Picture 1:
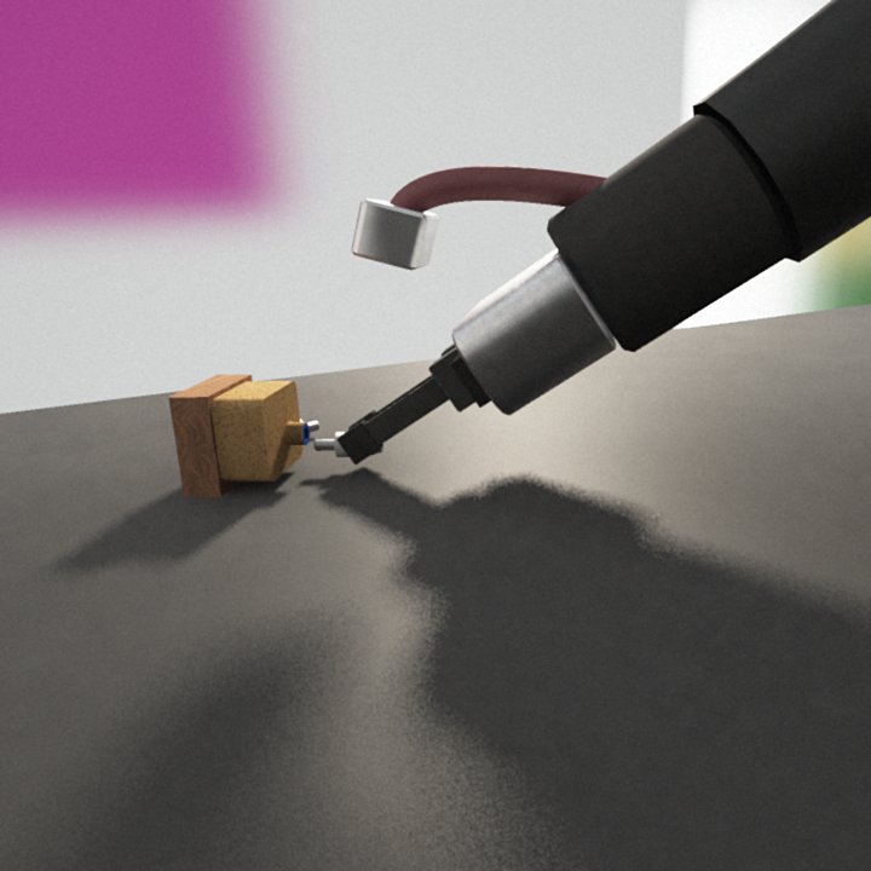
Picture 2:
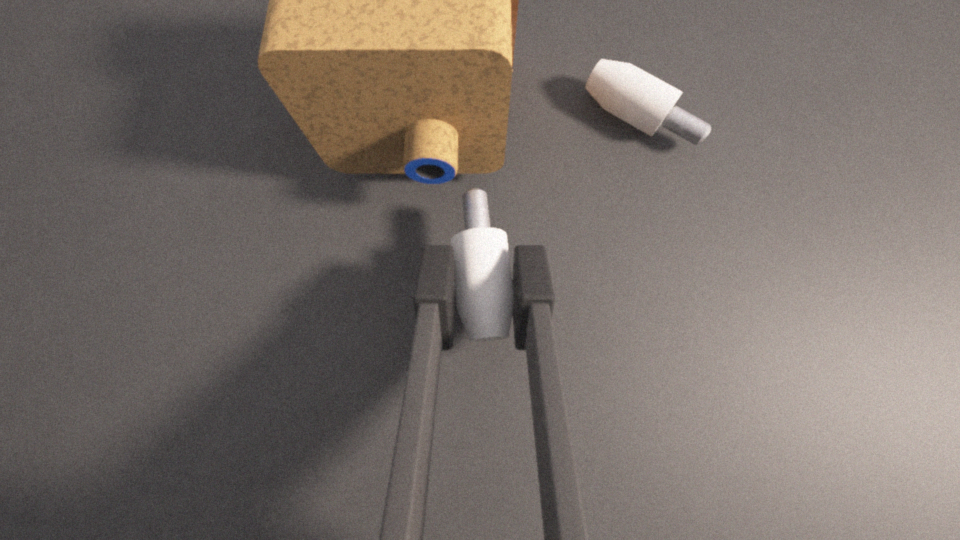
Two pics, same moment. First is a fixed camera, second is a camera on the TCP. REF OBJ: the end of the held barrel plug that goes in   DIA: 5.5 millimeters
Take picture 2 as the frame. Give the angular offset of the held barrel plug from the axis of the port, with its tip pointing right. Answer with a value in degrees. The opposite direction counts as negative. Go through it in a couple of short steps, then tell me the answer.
Tip at [473, 192]
30 mm back along its center line: [487, 326]
If it were straight, that would be at [472, 326]
The difference has a component of 15.2 px right
At about 4.92 px/mm, that's 15.2 / 4.92 = 3.1 mm
Its tail end leans asin(3.1 / 30) = 6° that way, so its tip points left
Final answer: -6

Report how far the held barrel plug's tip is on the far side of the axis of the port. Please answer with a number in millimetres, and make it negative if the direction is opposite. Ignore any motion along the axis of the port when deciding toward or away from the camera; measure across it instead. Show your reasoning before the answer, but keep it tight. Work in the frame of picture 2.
Picture 2: tip at [473, 192], port at [430, 171]
Picture 1: tip at [314, 445], port at [306, 433]
Let g be the gap along the axis, d the offset away from picture 2's camera, and s the offset to the right in picture 2
s ≈ 9.4 mm
In picture 2 it looks 3.8 mm out along the axis: 0.87 g + 0.49 d - 0.03 s = 3.8
In picture 1 it looks 5.6 mm across the axis (down is positive): 0.98 d - 0.21 s = 5.6
Solving: g = 0.3 mm, d = 7.7 mm
Final answer: 7.7
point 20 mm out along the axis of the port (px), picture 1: [347, 433]
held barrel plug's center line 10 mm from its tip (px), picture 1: [335, 444]
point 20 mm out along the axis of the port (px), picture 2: [426, 265]
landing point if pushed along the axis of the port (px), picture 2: [473, 191]
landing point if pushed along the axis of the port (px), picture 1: [313, 445]

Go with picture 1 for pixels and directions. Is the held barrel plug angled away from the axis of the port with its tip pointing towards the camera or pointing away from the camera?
towards

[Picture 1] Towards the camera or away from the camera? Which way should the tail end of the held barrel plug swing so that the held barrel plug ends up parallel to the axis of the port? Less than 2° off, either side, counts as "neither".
towards
